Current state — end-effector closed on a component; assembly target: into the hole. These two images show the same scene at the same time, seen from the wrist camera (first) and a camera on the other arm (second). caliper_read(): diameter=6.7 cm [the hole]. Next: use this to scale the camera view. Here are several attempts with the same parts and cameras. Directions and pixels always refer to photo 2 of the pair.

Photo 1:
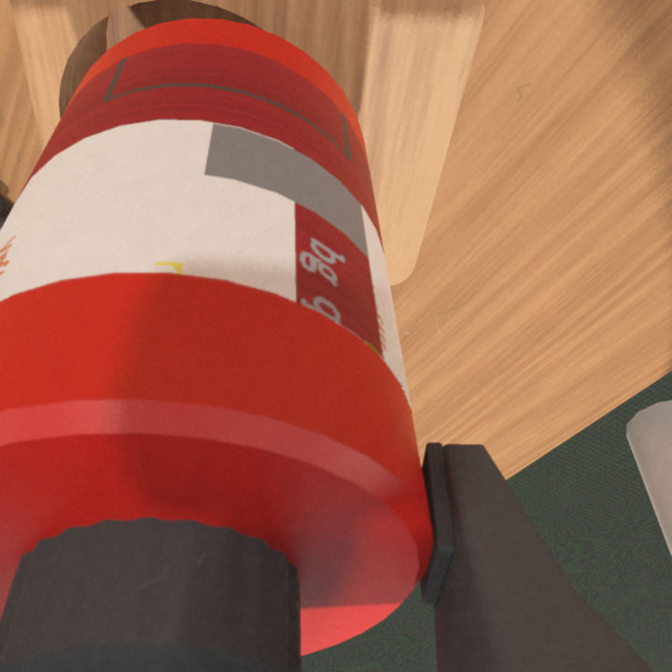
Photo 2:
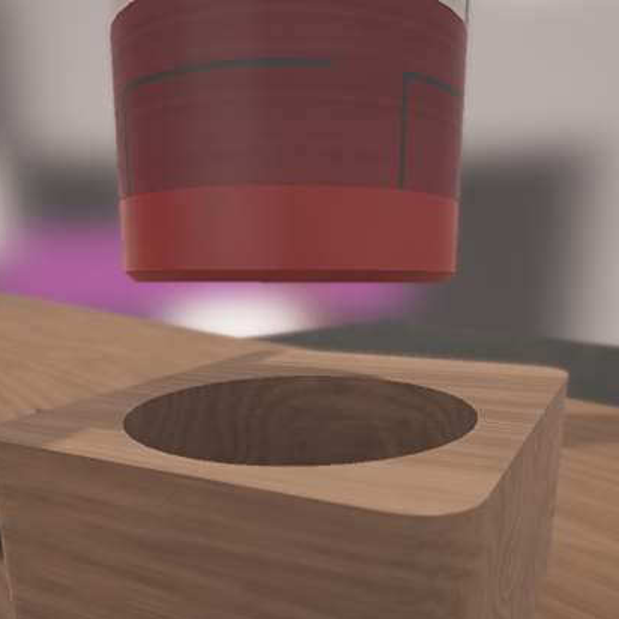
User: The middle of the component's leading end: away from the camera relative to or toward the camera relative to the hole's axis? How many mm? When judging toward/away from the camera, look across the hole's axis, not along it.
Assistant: away, 12 mm
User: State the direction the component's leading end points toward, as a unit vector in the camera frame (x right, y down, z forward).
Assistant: [0.00, 0.97, 0.22]
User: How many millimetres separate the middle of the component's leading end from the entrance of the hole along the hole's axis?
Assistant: 23 mm

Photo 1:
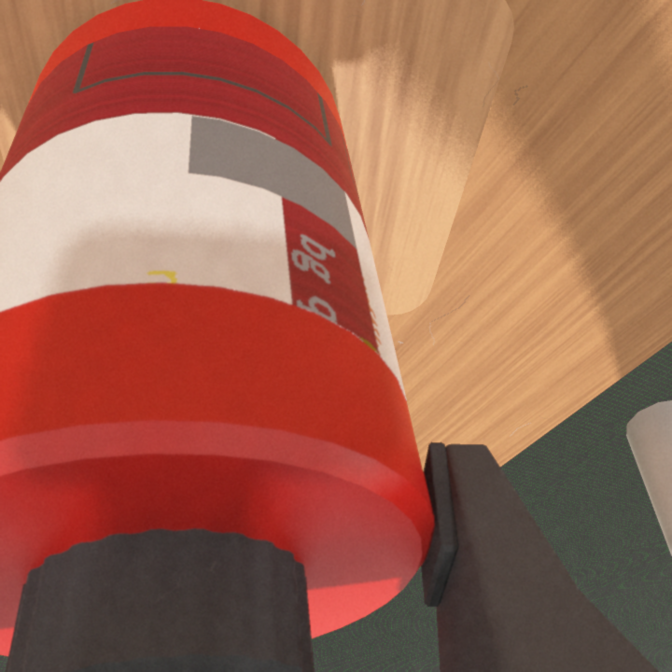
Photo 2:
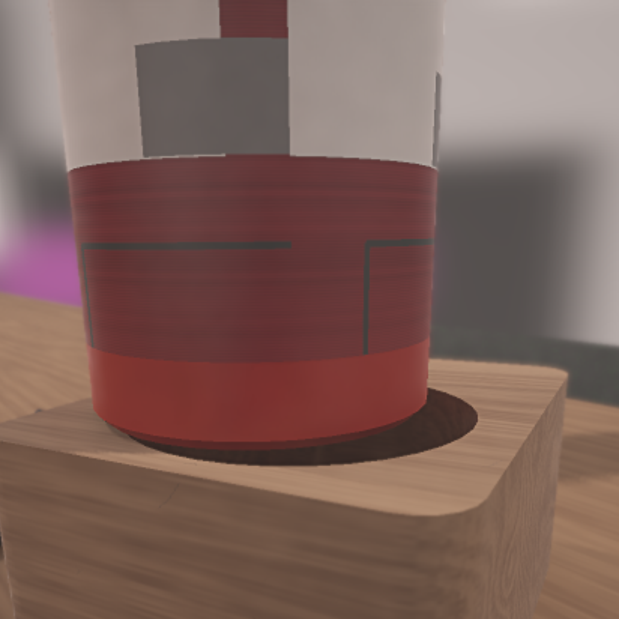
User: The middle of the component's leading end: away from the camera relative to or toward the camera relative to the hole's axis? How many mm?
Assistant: away, 5 mm
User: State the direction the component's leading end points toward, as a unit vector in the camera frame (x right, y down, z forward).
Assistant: [0.01, 0.96, 0.29]
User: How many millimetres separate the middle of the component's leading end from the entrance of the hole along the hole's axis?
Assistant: 1 mm
